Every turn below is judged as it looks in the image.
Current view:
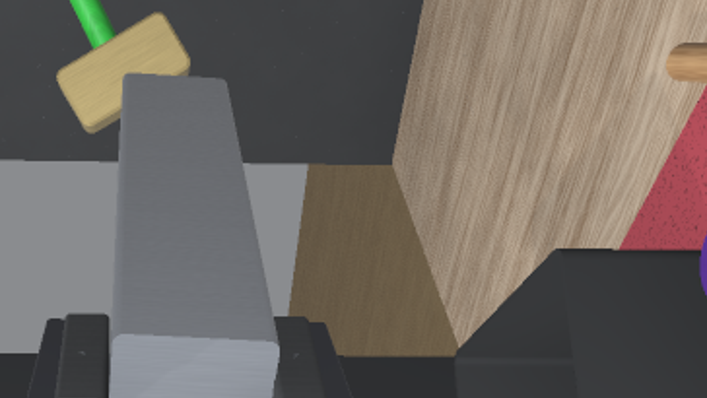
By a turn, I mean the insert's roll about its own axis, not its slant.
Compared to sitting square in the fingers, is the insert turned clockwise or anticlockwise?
Clockwise
